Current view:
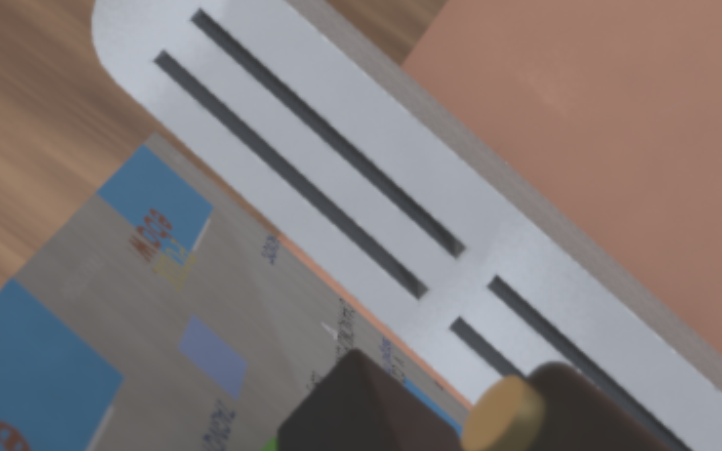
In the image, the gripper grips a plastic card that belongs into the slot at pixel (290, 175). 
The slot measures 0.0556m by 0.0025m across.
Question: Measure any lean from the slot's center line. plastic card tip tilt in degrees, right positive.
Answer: -2
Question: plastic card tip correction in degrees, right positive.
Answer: 2
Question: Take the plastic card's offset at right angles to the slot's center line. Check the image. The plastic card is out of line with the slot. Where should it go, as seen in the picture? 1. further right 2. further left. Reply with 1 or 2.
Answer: 2
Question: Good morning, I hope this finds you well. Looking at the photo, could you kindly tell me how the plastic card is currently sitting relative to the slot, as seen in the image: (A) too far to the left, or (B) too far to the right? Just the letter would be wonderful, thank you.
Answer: B
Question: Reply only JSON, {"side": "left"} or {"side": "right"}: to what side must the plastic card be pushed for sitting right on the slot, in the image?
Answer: {"side": "left"}
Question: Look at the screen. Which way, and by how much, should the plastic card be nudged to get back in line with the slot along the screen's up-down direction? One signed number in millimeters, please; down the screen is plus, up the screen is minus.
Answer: -5.3 mm
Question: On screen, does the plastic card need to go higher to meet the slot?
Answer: Yes
